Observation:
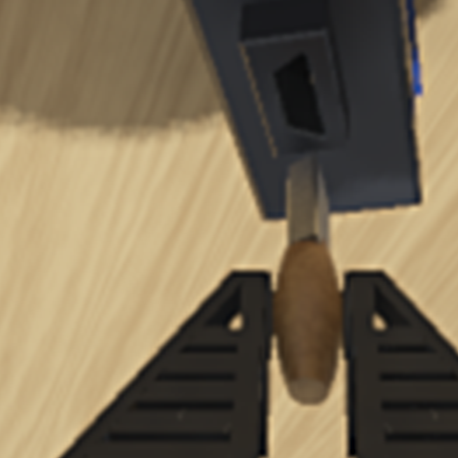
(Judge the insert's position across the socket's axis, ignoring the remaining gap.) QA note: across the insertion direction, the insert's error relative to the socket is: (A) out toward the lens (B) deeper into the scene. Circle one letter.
B

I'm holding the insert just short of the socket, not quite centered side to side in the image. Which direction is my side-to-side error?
Rightward.

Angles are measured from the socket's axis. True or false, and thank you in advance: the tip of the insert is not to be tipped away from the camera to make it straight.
False

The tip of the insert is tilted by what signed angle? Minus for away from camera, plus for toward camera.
+2°

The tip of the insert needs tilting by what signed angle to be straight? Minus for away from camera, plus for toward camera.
-2°
